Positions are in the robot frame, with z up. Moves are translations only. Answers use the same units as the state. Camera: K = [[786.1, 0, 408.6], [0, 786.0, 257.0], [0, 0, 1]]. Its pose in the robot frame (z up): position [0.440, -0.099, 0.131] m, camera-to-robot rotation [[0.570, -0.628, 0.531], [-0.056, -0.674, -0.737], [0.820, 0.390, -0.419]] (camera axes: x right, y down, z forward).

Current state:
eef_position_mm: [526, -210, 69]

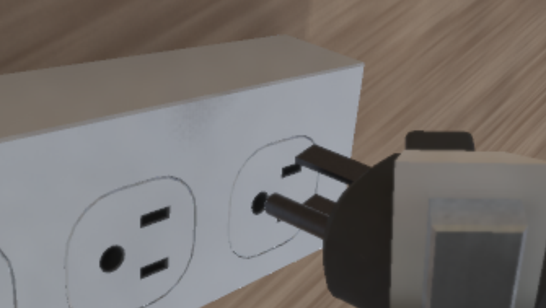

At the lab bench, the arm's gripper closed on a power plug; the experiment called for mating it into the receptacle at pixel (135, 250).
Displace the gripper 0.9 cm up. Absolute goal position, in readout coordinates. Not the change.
[526, -210, 78]
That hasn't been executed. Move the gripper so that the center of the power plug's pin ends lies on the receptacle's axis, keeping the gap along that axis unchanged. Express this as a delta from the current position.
[-25, -9, 0]
